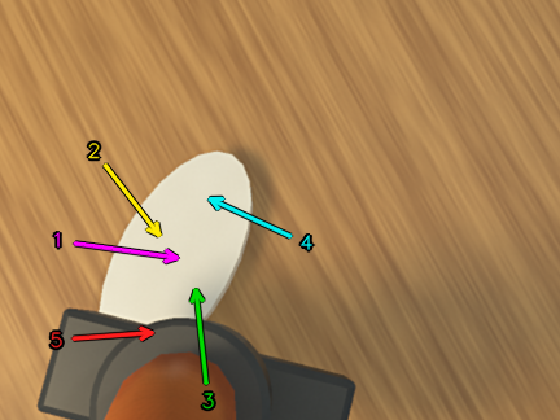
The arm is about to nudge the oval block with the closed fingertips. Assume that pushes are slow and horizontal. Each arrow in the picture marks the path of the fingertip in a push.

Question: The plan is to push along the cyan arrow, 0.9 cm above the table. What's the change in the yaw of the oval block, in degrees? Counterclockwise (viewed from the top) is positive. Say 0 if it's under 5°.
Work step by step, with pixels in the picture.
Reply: The push goes from (289, 236) to (210, 199).
In the picture, it goes mostly left.
The center of mass is at (178, 258).
The push's line passes above the center of mass.
Pushing left, above the center of mass, turns it counterclockwise.
Answer: 24
